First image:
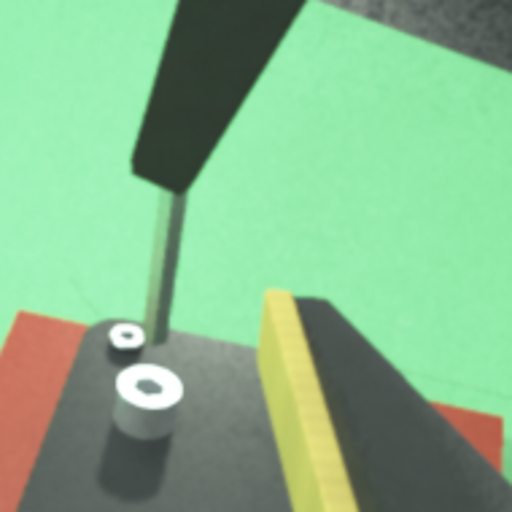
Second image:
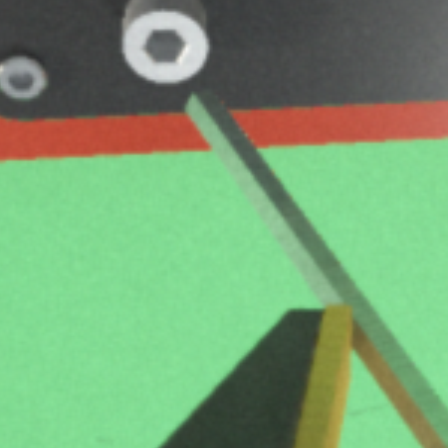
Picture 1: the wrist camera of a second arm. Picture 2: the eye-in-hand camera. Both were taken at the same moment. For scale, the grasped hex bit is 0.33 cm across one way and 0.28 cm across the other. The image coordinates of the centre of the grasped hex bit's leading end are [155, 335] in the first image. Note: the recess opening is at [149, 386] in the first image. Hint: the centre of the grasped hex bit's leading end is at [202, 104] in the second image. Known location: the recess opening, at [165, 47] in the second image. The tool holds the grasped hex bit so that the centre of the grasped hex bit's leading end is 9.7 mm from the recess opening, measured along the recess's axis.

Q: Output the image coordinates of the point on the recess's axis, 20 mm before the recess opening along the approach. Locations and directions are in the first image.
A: [173, 243]
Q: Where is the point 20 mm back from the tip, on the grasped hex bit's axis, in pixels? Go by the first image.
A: [169, 226]
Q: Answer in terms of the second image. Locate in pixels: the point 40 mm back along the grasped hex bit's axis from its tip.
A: [405, 386]
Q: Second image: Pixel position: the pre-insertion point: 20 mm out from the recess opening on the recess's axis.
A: [164, 176]
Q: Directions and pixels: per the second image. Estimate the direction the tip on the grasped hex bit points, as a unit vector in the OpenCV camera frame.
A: [-0.46, -0.57, 0.68]
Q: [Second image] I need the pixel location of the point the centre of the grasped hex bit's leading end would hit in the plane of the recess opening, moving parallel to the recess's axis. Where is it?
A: [201, 45]
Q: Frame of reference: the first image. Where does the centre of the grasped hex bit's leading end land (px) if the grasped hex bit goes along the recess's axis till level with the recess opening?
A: [144, 402]
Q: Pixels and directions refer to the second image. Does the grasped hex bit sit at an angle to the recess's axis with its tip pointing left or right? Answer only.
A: left
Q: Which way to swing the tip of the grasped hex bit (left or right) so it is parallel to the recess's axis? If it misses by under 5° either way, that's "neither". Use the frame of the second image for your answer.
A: right
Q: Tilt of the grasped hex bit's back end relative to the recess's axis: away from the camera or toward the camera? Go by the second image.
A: toward
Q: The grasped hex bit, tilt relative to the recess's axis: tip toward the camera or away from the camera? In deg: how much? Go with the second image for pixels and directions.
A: away, 2°
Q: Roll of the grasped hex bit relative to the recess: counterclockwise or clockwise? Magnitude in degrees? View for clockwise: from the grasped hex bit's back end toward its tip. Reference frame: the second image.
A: 0°
